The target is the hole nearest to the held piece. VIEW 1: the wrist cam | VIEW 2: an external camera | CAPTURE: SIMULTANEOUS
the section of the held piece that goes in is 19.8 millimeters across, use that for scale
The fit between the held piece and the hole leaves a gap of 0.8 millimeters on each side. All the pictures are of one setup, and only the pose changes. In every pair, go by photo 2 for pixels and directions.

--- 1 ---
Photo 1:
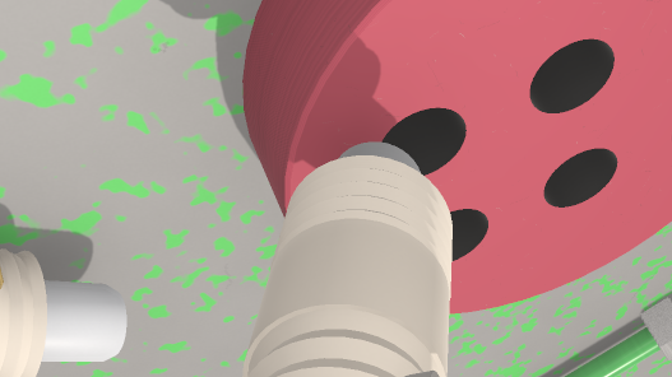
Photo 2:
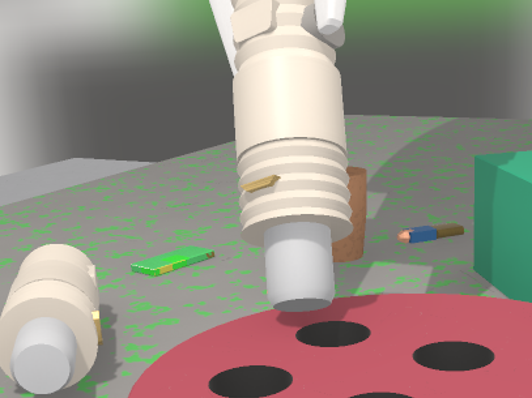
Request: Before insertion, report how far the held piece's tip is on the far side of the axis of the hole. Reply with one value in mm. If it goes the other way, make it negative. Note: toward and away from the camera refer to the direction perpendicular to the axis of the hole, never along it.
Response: 9.6

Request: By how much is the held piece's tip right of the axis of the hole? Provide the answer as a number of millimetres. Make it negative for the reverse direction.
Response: -8.5

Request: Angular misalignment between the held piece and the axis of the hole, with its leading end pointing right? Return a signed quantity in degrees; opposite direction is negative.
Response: 1

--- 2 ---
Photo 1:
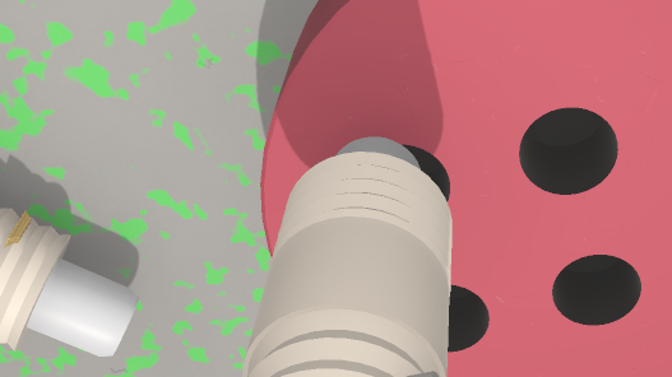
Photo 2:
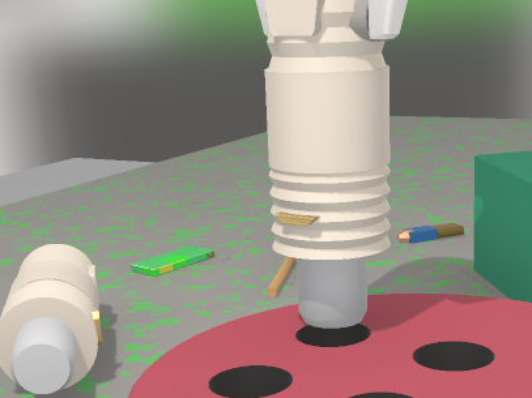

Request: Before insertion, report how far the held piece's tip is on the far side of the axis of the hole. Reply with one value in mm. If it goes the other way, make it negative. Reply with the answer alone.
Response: 7.2

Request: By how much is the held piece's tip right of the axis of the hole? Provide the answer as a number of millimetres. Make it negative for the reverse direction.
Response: 0.2

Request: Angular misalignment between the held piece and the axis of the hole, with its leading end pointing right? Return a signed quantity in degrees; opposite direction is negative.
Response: -1

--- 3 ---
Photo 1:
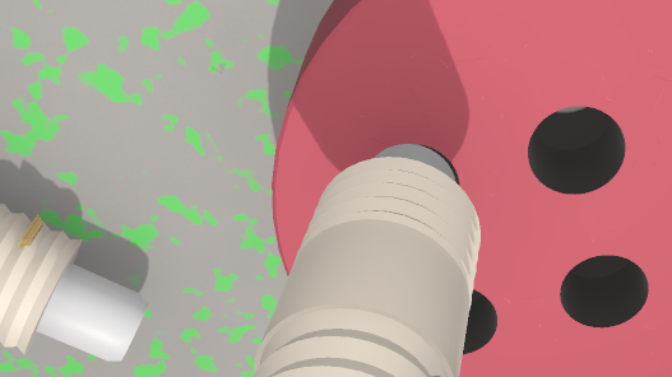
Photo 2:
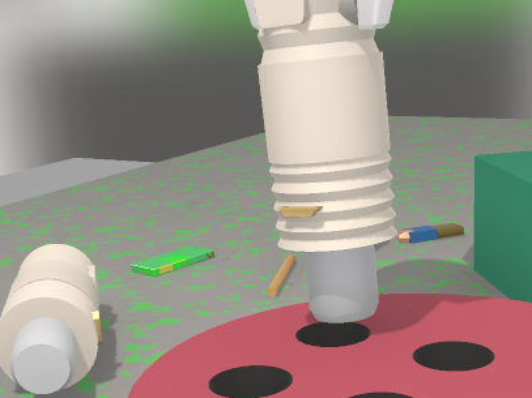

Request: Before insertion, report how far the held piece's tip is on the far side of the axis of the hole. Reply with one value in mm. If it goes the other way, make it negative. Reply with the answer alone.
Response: 2.7

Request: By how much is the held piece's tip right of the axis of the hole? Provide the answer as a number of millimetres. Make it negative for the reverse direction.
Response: 3.6

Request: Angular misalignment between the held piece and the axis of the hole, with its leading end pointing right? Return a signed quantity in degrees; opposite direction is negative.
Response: 3

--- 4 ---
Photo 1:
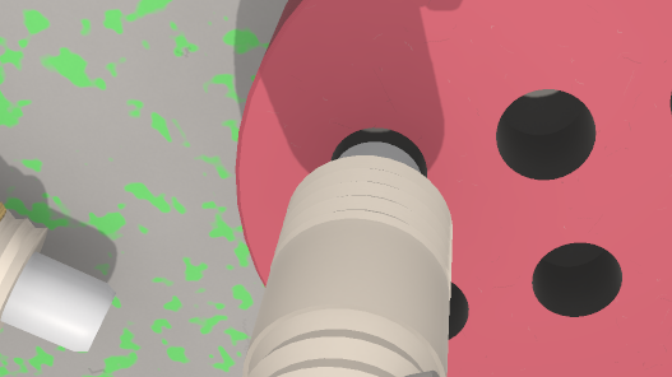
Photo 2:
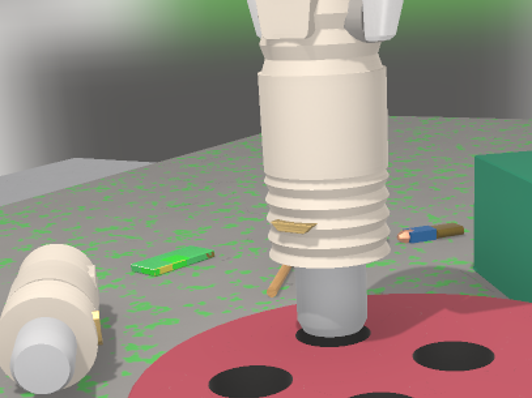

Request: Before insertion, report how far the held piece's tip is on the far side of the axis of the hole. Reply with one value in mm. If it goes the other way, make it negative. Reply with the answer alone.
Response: 0.0

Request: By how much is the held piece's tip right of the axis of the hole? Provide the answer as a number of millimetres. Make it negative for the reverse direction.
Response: 0.0

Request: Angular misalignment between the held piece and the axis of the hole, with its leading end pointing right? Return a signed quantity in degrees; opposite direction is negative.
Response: 0
